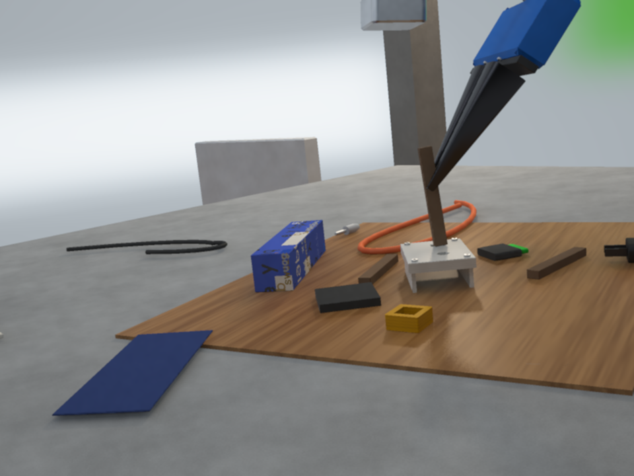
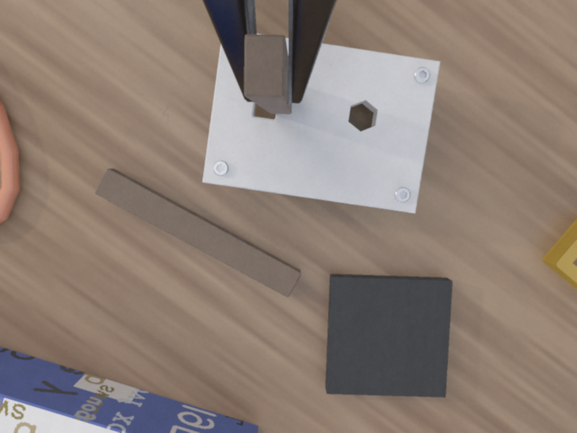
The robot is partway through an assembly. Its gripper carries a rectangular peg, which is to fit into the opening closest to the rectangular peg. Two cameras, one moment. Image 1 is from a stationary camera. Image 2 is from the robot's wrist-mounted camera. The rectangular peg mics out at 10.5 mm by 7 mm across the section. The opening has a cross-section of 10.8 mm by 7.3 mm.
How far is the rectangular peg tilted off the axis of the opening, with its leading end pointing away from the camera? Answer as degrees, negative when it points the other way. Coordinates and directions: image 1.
-1
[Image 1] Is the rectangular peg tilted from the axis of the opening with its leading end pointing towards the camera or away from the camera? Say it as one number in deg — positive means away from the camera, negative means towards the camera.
-1
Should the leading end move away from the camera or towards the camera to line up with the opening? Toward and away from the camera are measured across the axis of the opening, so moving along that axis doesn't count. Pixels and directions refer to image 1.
away
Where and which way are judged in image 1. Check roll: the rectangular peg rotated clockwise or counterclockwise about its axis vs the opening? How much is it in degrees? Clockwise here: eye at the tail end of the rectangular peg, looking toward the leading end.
counterclockwise, 7°
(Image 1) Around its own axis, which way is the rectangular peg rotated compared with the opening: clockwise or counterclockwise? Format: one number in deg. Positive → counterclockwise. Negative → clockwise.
+7
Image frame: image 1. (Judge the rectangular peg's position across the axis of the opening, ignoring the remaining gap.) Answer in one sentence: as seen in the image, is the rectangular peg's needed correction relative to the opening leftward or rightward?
Its needed correction is leftward.
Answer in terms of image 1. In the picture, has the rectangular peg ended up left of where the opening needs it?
No
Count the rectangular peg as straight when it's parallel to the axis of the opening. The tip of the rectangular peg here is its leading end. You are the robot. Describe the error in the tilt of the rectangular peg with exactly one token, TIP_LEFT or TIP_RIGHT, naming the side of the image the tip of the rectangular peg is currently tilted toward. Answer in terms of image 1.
TIP_RIGHT
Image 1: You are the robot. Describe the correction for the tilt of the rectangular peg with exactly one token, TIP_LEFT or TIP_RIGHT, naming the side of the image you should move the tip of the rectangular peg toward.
TIP_LEFT
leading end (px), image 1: (440, 245)
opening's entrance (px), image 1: (437, 244)
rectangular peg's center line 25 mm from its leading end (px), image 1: (435, 215)
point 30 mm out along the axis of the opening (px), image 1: (435, 208)
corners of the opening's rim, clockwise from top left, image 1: (430, 244), (443, 243), (444, 245), (431, 246)
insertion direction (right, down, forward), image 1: [0.10, 0.98, 0.19]
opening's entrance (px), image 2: (266, 101)
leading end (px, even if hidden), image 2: (281, 97)
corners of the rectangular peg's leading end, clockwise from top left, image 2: (272, 82), (291, 82), (290, 113), (271, 112)
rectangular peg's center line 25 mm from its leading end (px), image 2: (278, 91)
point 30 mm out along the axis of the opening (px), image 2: (262, 85)
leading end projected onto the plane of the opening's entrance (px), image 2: (281, 97)
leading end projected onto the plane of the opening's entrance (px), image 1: (440, 245)
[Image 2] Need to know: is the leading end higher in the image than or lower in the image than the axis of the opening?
higher
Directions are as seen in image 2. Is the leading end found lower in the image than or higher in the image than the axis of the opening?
higher
